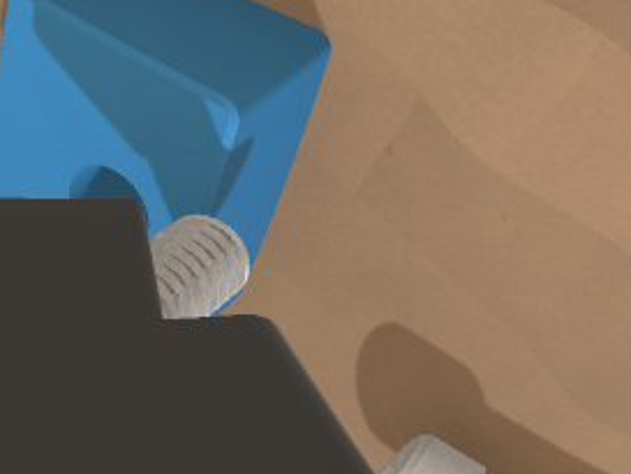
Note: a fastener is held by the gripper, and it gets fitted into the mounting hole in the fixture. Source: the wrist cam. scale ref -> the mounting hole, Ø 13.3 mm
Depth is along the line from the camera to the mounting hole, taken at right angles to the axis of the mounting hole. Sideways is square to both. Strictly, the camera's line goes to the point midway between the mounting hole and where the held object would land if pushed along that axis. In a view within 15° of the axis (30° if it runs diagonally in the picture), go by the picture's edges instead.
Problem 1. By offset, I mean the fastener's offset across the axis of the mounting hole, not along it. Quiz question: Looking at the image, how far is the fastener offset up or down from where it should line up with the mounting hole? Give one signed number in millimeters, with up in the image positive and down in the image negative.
-12.5 mm
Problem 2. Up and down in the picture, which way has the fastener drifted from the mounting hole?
Down
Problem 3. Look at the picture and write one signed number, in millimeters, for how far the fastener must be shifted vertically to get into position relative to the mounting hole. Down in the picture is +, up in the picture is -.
-12.5 mm
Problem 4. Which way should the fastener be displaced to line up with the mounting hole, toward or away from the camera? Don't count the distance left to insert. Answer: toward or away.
away
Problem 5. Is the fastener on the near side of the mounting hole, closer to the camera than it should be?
Yes
